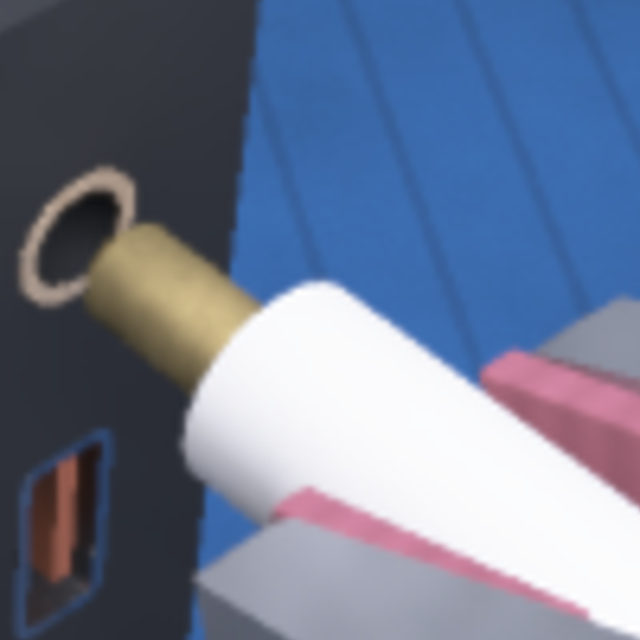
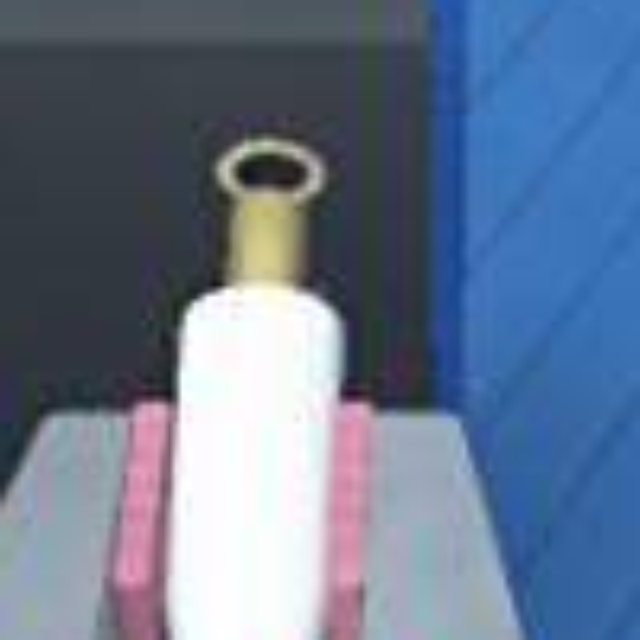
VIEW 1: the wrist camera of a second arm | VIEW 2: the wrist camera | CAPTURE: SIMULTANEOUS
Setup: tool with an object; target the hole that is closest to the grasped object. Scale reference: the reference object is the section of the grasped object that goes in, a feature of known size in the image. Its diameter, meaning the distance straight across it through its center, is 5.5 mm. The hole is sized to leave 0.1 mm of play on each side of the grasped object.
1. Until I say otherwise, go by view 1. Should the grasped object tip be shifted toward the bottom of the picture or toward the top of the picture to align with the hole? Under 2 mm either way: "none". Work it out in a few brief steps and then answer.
Tip at (115, 263), hole at (77, 237)
Gap along the axis ≈ 2.7 mm
Pushed straight in, it lands at (79, 235)
Its miss has a component of 2.3 px toward the top of the picture
Scale that way ≈ 20.24 px/mm
Offset = 2.3 / 20.24 = 0.1 mm
So: none

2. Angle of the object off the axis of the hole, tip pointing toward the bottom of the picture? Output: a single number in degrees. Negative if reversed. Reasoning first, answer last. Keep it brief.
Tip at (115, 263)
20 mm back along its center line: (405, 490)
If it were straight, that would be at (407, 488)
The difference has a component of 2.7 px toward the bottom of the picture
At about 22.03 px/mm, that's 2.7 / 22.03 = 0.1 mm
Its rear end leans asin(0.1 / 20) = 0° that way
So: 0

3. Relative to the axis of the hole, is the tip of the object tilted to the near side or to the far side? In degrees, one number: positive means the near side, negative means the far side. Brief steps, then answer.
If it were straight, the object would be seen about 58° from end-on
It's seen about 58° from end-on
Its rear end leans 58 - 58 = 0°
So: 0

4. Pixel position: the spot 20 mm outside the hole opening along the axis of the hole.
(364, 458)

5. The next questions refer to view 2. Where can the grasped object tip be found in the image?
(270, 202)

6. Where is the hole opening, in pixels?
(271, 173)

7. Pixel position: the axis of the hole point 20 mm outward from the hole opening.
(259, 409)

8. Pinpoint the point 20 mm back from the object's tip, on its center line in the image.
(257, 443)

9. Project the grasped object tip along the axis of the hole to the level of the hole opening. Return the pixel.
(272, 172)
